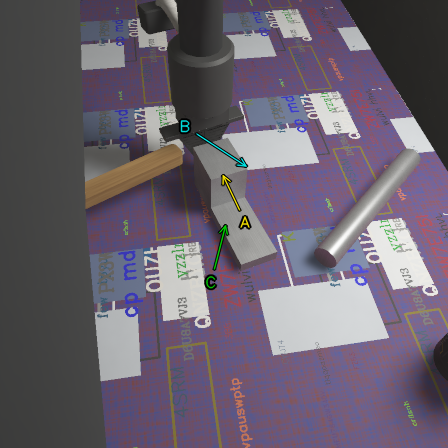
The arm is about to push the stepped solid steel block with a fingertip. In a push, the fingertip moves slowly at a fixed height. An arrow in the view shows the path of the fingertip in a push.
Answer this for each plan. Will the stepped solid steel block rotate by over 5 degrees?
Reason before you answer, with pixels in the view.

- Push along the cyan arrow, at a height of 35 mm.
Center of mass: (225, 190)
Path: (196, 133) to (245, 166)
Looking along the push, its line passes 37 mm left of the center of mass.
Pushing on the left turns it clockwise.
Answer: Yes
